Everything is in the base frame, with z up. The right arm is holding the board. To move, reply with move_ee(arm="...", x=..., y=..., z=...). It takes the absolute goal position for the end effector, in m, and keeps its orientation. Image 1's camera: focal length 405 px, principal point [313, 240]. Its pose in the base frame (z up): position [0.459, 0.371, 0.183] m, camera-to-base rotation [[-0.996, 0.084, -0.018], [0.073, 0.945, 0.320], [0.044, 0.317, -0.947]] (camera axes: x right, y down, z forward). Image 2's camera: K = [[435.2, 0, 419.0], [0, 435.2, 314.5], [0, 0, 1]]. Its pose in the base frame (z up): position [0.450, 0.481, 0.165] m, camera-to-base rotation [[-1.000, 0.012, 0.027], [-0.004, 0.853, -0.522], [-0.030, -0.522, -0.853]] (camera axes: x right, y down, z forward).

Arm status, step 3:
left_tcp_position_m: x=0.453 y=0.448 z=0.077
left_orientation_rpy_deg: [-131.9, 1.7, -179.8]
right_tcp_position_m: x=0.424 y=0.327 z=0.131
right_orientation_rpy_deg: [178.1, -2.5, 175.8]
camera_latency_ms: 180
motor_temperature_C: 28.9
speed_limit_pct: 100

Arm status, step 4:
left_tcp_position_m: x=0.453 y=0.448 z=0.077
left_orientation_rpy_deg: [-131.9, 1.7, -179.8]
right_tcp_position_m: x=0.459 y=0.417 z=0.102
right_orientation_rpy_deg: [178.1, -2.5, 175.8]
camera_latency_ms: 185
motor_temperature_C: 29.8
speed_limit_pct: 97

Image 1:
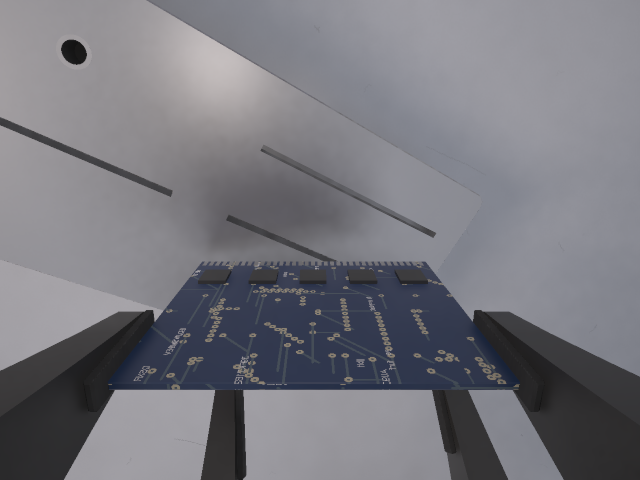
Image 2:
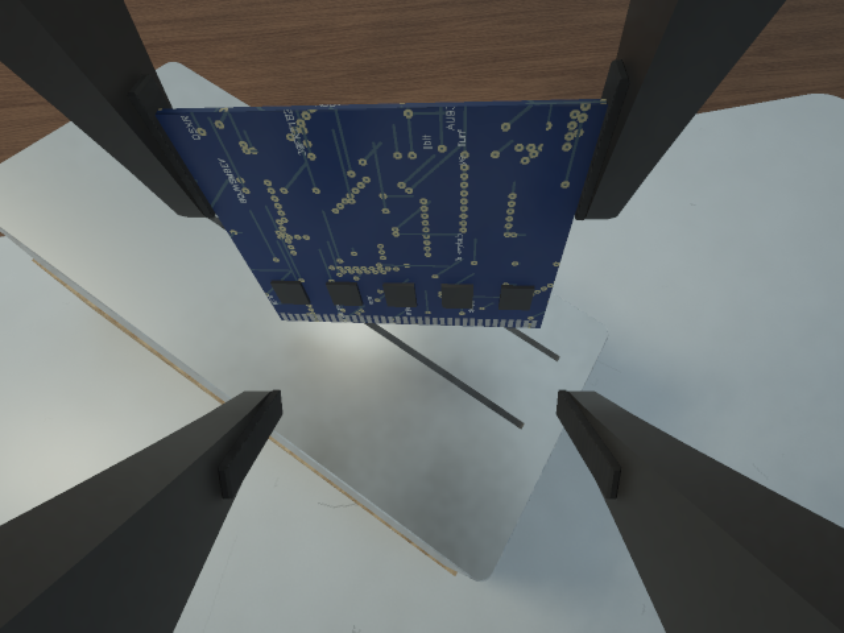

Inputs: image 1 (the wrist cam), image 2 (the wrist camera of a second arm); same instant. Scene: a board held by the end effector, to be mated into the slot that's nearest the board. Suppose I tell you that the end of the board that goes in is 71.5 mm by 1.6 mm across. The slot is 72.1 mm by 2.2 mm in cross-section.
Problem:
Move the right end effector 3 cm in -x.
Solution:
move_ee(arm="right", x=0.429, y=0.417, z=0.102)
